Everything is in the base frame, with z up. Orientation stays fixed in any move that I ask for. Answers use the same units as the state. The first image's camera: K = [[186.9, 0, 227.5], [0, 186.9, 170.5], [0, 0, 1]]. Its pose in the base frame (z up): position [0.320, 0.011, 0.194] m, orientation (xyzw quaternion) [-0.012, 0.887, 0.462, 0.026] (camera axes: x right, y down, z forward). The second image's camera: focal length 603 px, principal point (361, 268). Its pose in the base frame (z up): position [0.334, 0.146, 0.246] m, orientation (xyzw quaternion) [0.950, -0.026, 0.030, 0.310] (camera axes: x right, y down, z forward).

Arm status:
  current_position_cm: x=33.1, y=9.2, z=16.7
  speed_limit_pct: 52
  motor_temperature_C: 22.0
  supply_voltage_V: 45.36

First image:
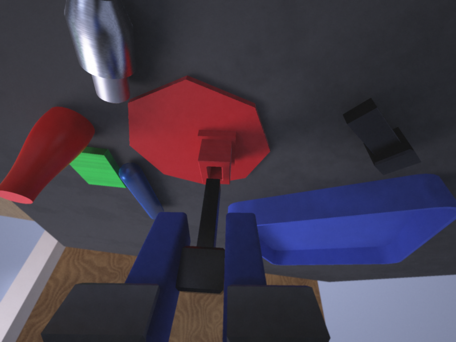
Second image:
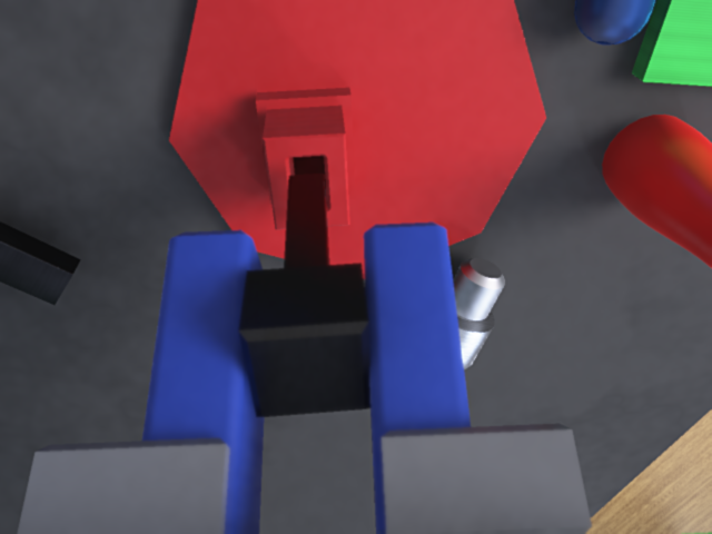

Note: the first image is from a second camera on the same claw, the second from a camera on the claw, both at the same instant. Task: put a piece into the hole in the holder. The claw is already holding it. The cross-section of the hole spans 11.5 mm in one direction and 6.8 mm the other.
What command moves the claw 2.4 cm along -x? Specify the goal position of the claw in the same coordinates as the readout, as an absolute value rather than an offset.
x=30.7, y=9.2, z=16.7

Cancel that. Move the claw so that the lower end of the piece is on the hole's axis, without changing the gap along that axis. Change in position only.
x=0.0, y=0.0, z=0.0
